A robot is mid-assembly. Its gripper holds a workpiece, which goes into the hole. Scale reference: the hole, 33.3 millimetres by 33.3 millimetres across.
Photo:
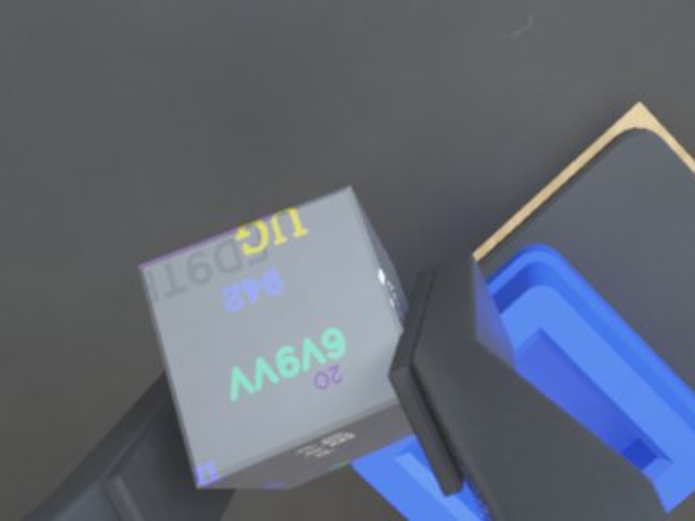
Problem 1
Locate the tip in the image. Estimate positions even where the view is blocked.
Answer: (344, 373)
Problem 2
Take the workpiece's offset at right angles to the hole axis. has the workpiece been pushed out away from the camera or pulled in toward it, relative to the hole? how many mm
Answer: pulled in toward the camera, 24.5 mm
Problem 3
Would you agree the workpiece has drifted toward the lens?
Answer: Yes
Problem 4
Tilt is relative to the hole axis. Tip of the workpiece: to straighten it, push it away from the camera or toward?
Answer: Toward
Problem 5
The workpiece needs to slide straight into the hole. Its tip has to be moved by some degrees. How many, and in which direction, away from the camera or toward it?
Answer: 31 degrees, toward the camera.
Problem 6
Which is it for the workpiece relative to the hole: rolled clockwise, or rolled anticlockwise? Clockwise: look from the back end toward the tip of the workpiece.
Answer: Clockwise
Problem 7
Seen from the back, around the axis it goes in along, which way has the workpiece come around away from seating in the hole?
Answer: Clockwise
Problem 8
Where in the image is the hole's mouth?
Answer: (534, 460)
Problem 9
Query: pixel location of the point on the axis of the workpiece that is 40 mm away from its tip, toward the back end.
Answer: (285, 332)
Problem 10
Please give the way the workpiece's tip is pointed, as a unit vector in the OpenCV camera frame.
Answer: [-0.01, 0.37, 0.93]
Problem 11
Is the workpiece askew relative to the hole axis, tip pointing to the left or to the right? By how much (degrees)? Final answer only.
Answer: Right, 4 degrees
